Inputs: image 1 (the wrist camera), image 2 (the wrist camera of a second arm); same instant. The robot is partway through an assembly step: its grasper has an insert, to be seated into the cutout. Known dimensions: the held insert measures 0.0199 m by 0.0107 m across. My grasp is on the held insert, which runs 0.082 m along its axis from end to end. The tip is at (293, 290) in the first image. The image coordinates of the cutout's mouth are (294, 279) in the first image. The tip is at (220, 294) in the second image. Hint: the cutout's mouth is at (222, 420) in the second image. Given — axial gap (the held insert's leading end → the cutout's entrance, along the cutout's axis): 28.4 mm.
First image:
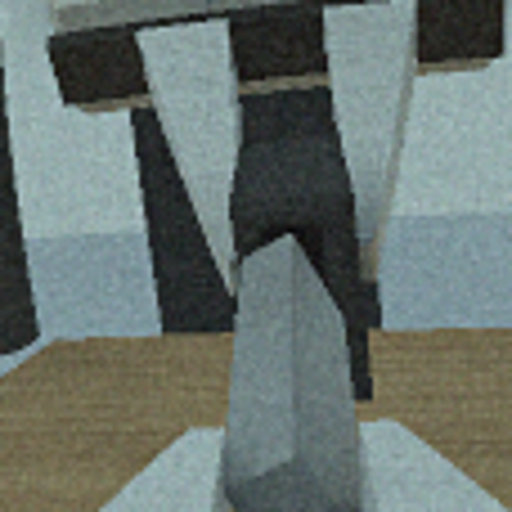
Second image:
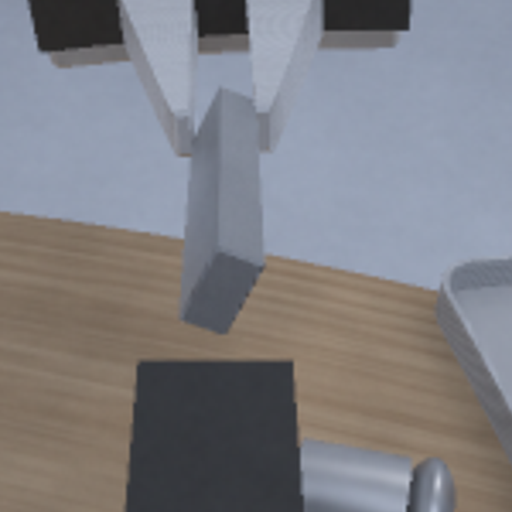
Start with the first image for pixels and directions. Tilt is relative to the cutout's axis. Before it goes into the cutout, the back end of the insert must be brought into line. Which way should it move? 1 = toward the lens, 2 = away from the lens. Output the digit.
1
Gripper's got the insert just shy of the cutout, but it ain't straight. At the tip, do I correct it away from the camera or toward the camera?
Away
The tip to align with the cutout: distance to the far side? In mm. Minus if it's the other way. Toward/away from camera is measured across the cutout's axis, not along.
6.8
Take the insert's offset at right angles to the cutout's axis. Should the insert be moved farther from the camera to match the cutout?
Yes
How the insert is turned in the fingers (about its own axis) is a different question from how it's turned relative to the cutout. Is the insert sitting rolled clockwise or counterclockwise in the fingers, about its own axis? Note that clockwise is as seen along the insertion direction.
Counterclockwise
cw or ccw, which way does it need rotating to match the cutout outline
cw
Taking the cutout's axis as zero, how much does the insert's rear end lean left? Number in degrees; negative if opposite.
0
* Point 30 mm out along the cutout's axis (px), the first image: (295, 328)
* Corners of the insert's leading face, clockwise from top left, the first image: (245, 261), (289, 236), (339, 318), (296, 341)
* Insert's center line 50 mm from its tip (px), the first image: (296, 412)
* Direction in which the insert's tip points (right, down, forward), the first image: [0.00, -0.49, 0.87]
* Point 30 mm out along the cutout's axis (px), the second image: (222, 315)
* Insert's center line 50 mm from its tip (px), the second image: (222, 176)
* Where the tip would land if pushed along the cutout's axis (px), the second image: (221, 394)
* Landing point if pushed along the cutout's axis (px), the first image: (291, 248)
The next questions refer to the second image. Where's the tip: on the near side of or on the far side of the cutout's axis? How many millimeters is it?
Near side, 6.8 mm
